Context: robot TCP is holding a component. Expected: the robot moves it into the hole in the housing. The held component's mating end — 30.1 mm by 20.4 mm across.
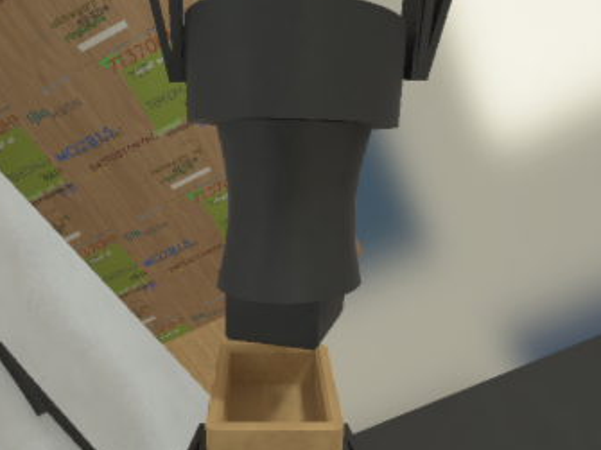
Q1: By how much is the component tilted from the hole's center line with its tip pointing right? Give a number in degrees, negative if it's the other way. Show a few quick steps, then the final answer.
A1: Tip at x=288, y=326
50 mm back along its center line: x=296, y=98
If it were straight, that would be at x=293, y=98
The difference has a component of 4.0 px right
At about 4.92 px/mm, that's 4.0 / 4.92 = 0.8 mm
Its rear end leans asin(0.8 / 50) = 1° that way, so its tip points left
Answer: -1
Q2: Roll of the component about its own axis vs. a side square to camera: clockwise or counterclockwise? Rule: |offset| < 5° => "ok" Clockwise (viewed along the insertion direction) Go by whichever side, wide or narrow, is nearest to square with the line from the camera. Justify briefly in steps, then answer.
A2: Across its tip, its midline runs from x=249, y=321 to x=329, y=330
Square to the camera, that would run from x=247, y=324 to x=330, y=327
So it's rolled about 15° clockwise
Answer: Clockwise
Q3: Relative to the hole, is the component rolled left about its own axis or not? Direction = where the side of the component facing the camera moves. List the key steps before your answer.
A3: Across its tip, its midline runs from x=249, y=321 to x=329, y=330
Matched to the hole, that would run from x=247, y=325 to x=329, y=326
So it's rolled about 18° left
Answer: Yes
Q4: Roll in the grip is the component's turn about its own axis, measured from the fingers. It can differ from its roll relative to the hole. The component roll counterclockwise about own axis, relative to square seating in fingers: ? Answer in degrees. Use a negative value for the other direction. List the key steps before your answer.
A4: Across its tip, its midline runs from x=249, y=321 to x=329, y=330
Square in the fingers, that would run from x=247, y=327 to x=328, y=325
So it's rolled about 26° clockwise
Answer: -26
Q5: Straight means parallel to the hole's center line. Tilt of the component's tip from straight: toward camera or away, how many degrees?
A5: Toward, 8°
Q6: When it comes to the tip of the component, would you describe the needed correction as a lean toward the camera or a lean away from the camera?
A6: Away
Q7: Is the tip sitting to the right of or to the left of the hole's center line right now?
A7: Right
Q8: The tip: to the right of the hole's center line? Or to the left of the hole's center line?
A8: Right
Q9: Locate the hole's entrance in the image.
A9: x=273, y=380
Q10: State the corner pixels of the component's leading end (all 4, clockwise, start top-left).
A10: x=228, y=339, x=267, y=306, x=340, y=314, x=315, y=350
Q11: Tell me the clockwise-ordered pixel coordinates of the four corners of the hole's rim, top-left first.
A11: x=229, y=349, x=315, y=349, x=327, y=419, x=221, y=419
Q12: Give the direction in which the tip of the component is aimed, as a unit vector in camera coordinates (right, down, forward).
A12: [-0.02, 0.95, 0.30]
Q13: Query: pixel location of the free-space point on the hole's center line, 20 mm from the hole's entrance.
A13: x=274, y=305
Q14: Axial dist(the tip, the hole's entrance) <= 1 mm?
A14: No
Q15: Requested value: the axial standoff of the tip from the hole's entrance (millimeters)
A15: 14.1
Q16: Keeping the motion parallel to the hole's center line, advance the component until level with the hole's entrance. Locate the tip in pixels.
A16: x=287, y=377
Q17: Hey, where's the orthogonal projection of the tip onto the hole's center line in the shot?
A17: x=274, y=328
